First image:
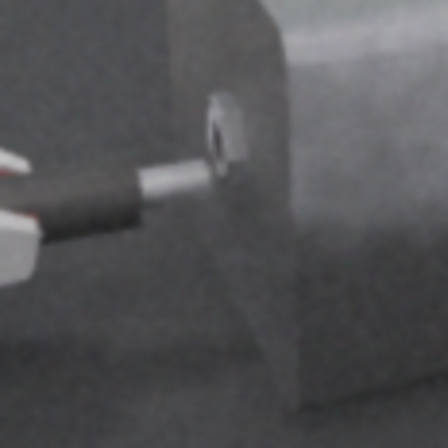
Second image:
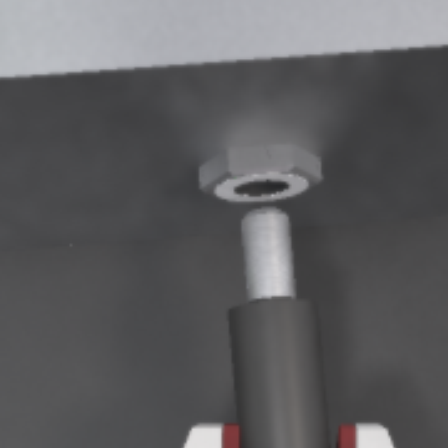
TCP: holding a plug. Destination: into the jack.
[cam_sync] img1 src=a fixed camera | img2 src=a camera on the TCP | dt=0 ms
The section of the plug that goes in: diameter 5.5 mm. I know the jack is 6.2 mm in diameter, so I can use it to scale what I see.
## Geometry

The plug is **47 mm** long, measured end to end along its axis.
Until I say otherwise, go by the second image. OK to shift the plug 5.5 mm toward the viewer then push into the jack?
Yes. It's already straight, so go ahead.

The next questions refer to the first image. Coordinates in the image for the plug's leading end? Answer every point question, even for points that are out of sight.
(210, 177)

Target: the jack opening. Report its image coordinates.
(217, 141)

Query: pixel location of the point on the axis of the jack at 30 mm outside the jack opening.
(0, 177)

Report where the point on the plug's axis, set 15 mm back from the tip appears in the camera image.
(105, 196)

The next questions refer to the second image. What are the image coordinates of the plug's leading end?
(264, 212)

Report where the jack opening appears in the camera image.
(261, 188)

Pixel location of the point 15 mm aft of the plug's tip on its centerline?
(275, 342)

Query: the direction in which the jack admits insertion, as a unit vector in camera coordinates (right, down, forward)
[-0.09, -1.00, 0.00]

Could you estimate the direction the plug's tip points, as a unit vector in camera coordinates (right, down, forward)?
[-0.09, -1.00, 0.00]

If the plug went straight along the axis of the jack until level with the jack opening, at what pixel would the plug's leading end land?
(263, 201)

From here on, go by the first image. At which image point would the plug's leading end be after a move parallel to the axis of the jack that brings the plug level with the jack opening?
(219, 176)

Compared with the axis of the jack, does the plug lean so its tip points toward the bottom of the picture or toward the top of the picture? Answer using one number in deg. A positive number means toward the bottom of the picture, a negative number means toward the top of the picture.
0
